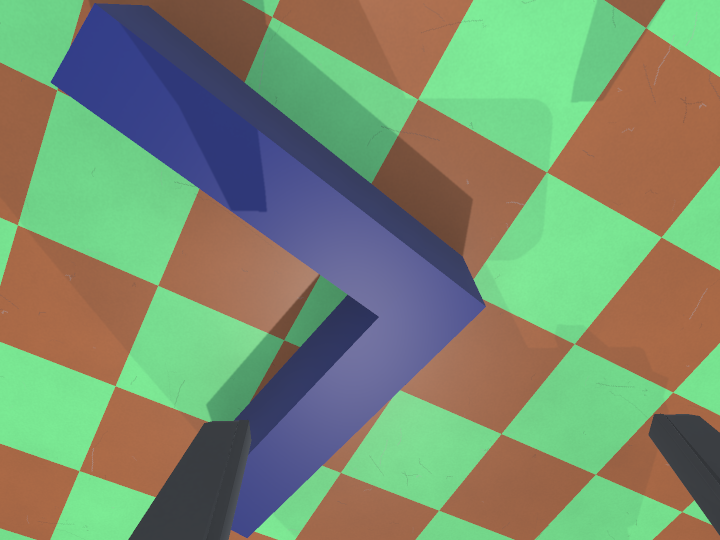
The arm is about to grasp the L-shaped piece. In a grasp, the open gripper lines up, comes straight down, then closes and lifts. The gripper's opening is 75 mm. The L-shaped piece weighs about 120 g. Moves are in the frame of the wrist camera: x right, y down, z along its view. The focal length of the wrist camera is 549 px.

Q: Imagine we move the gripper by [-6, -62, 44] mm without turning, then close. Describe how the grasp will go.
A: A finger hits the L-shaped piece on the way in.

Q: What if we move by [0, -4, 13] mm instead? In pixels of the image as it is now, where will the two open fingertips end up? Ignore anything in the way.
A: [262, 390] and [617, 385]

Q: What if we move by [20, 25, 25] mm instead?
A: [358, 505] and [680, 500]

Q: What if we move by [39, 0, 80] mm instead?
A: [415, 359] and [639, 356]
